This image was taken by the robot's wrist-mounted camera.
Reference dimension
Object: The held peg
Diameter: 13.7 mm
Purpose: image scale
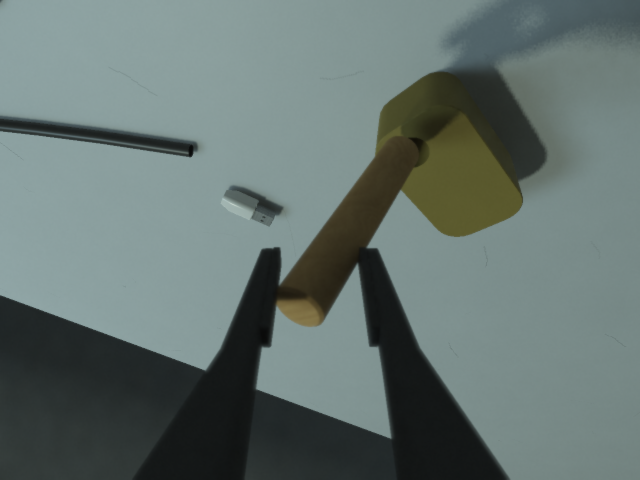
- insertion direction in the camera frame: [0.16, -0.72, 0.67]
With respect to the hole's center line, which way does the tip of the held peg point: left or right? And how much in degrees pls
17 deg right
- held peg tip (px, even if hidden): x=401, y=152
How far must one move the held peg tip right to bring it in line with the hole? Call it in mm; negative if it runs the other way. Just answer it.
4
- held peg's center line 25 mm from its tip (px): x=377, y=188
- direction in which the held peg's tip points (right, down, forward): [0.45, -0.62, 0.64]
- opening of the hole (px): x=410, y=153
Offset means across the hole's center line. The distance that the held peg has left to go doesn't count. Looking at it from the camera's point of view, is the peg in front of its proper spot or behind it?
front
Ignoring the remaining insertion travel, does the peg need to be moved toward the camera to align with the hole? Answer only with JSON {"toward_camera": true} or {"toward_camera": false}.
{"toward_camera": false}
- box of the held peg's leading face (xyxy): [385, 137, 417, 166]
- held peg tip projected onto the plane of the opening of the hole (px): x=401, y=132
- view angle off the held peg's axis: 33 deg
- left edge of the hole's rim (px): x=392, y=153
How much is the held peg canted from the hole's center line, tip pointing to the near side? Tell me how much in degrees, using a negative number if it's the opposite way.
-5
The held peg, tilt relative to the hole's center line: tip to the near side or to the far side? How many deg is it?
5 deg to the far side
